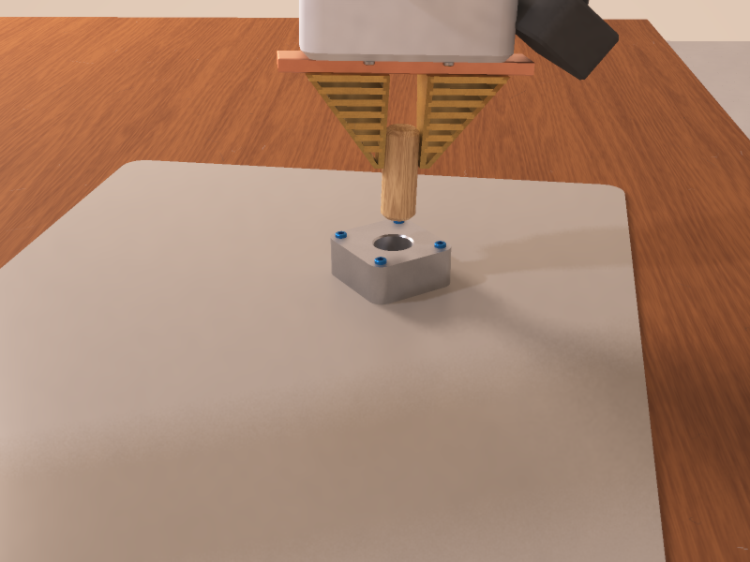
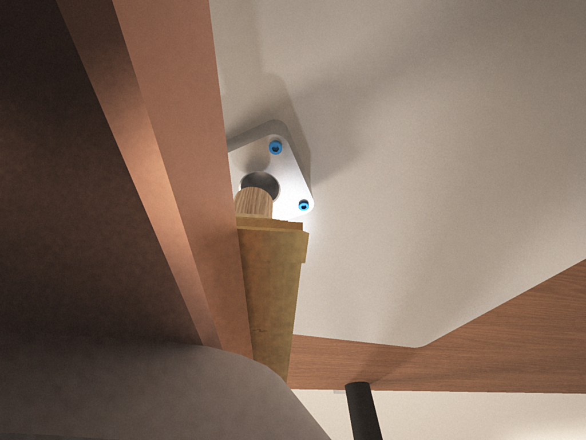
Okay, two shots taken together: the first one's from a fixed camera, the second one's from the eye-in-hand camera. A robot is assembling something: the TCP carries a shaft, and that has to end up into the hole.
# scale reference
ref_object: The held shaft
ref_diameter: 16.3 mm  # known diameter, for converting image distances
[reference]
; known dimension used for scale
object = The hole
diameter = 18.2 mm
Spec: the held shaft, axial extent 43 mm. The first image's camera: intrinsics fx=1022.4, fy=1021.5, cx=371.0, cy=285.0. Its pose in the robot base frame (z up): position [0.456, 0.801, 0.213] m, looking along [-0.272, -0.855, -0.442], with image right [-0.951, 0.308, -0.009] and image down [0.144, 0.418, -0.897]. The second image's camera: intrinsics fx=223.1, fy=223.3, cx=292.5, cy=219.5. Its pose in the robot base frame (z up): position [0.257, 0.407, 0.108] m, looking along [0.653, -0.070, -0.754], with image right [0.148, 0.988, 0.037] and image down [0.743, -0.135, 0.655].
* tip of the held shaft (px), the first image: x=397, y=216
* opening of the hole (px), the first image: x=393, y=242
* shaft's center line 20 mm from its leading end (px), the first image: x=399, y=175
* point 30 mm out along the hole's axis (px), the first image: x=393, y=182
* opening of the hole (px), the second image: x=259, y=189
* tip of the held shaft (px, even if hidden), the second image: x=254, y=201
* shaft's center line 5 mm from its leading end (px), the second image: x=252, y=208
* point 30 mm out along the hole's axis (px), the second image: x=253, y=234
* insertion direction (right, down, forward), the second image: [-0.04, -0.66, 0.75]
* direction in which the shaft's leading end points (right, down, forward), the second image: [-0.04, -0.62, 0.78]
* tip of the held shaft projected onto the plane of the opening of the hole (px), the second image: x=256, y=185
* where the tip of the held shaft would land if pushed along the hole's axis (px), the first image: x=397, y=240
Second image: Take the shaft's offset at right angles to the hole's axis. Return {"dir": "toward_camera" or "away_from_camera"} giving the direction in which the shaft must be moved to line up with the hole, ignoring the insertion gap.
{"dir": "away_from_camera"}
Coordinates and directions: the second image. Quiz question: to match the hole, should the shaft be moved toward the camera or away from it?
Away from it
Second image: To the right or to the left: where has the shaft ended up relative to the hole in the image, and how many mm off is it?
To the left, 2 mm
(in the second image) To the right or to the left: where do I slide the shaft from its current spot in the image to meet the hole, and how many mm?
To the right, 2 mm
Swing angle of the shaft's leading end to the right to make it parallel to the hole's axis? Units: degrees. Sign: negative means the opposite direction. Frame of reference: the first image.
+2.3
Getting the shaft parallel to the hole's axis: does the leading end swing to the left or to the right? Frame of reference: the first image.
right
